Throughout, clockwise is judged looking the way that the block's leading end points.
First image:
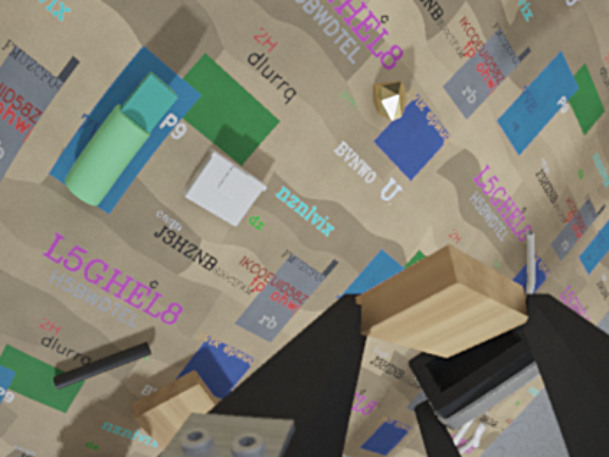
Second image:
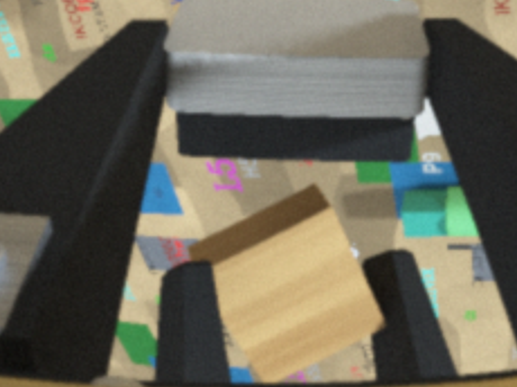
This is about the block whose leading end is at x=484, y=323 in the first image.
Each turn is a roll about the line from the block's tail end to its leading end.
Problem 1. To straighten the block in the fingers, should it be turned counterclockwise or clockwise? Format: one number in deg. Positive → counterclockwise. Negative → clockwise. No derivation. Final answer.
-14
